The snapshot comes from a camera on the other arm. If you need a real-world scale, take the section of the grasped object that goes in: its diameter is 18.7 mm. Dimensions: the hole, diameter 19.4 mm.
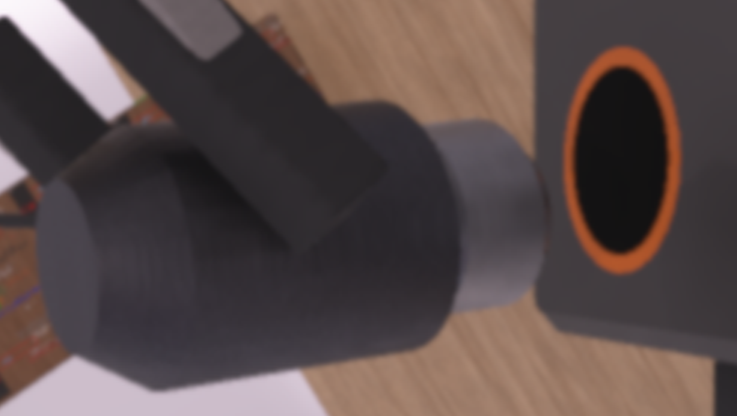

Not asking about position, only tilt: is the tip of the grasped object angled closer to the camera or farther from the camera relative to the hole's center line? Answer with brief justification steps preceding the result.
If it were straight, the grasped object would be seen about 65° from end-on
It's seen about 55° from end-on
Its rear end leans 65 - 55 = 10° closer to the camera, so its tip points farther from the camera
Answer: Farther
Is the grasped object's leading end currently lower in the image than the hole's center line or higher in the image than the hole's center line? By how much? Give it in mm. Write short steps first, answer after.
Tip at [509, 208], hole at [618, 160]
Gap along the axis ≈ 12.5 mm
Pushed straight in, it lands at [627, 210]
Its miss has a component of 50.4 px down in the image
Scale that way ≈ 9.92 px/mm
Offset = 50.4 / 9.92 = 5.1 mm
Answer: 5.1 mm lower
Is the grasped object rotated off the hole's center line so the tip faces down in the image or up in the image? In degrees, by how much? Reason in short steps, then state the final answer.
Tip at [509, 208]
30 mm back along its center line: [237, 245]
If it were straight, that would be at [214, 204]
The difference has a component of 38.3 px down in the image
At about 10.58 px/mm, that's 38.3 / 10.58 = 3.6 mm
Its rear end leans asin(3.6 / 30) = 7° that way, so its tip points up in the image
Answer: 7° up
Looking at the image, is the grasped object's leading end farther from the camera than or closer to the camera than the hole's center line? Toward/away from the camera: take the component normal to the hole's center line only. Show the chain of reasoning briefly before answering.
Tip at [509, 208], hole at [618, 160]
Gap along the axis ≈ 12.5 mm
Pushed straight in, it lands at [627, 210]
Its miss has a component of 9.4 px closer to the camera
Scale that way ≈ 5.08 px/mm
Offset = 9.4 / 5.08 = 1.9 mm
Answer: Closer
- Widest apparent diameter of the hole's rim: 191 px
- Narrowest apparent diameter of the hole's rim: 97 px
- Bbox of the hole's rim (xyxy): [572, 64, 669, 255]
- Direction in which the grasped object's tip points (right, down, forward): [0.94, -0.10, 0.32]
